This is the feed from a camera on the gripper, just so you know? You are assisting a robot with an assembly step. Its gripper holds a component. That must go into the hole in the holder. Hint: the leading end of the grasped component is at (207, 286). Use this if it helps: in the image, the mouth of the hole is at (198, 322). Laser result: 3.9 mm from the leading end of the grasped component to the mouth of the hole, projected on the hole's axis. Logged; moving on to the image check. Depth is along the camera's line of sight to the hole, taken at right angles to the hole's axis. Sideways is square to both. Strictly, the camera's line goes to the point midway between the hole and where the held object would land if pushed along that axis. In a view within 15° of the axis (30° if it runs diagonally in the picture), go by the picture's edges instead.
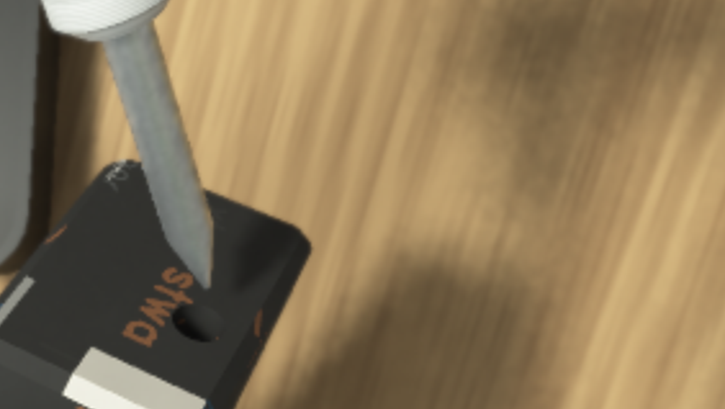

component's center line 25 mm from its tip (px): (137, 64)
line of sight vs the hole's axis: 48 deg
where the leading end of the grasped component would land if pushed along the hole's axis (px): (195, 314)
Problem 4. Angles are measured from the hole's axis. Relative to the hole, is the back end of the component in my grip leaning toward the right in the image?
No
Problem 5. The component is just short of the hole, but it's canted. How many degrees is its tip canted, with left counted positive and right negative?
-30°
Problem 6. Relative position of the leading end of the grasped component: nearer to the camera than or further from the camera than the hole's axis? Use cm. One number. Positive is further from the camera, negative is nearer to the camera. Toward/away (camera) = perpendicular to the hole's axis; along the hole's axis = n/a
+0.1
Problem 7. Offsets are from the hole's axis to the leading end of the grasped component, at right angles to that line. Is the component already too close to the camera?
No
